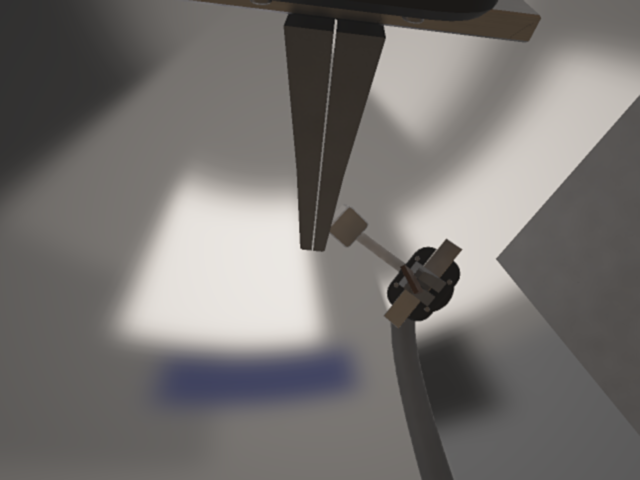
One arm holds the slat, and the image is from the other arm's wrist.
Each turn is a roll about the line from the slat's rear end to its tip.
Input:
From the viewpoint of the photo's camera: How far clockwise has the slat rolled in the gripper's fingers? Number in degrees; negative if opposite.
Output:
25
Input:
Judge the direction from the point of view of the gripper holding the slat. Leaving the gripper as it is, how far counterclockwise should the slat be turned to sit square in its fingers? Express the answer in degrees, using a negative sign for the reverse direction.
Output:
-25
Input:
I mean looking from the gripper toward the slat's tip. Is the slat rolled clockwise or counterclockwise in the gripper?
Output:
Counterclockwise
